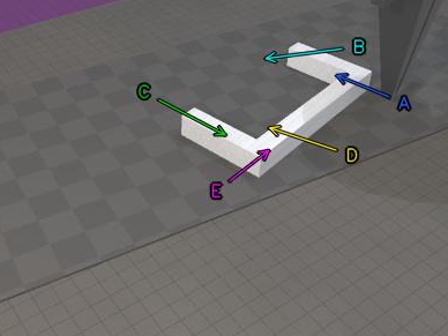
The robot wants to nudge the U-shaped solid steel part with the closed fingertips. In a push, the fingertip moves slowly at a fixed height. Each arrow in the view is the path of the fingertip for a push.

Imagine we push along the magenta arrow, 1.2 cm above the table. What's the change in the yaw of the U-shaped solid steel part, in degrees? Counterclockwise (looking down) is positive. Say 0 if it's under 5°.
0
